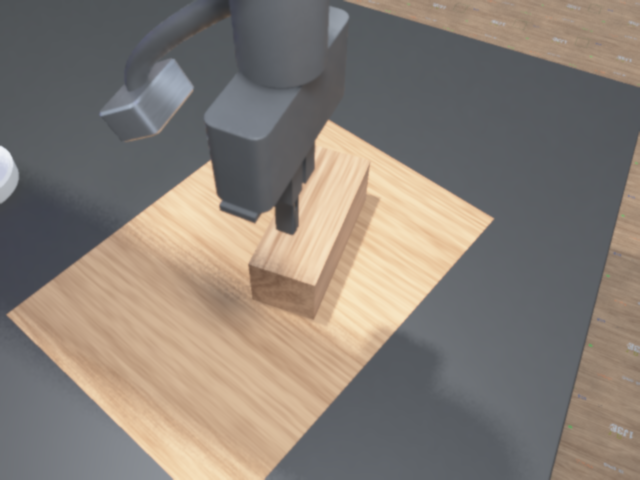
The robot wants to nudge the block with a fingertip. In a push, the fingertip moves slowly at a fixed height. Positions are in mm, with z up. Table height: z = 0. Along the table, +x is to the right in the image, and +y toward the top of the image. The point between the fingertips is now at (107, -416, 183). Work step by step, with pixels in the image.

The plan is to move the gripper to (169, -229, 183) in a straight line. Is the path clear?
Path of the gripper's tip: (287, 228) to (366, 54)
Height above the table: 183 mm to 183 mm
Nothing is in the way.
Answer: Yes
